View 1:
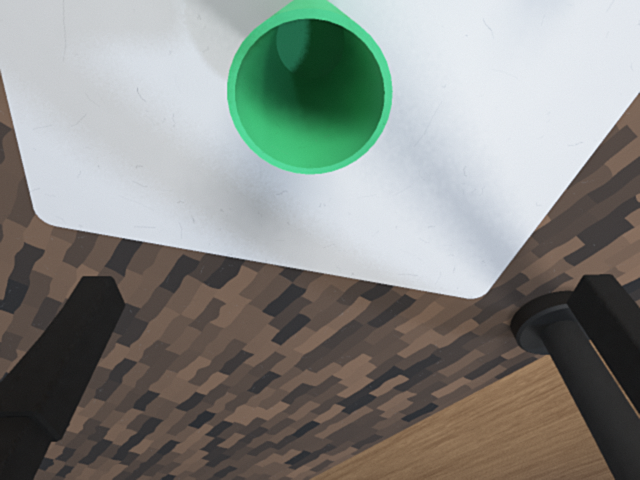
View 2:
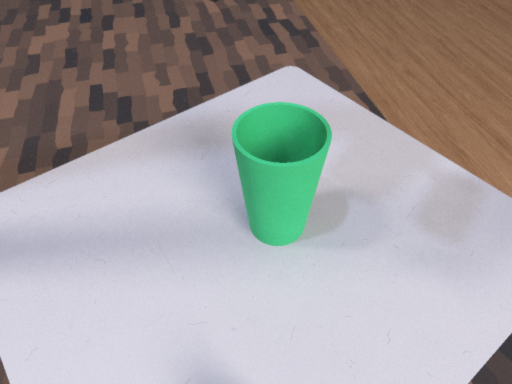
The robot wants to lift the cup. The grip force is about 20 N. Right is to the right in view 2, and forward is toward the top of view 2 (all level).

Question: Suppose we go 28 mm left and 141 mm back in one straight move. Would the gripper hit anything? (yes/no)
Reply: no
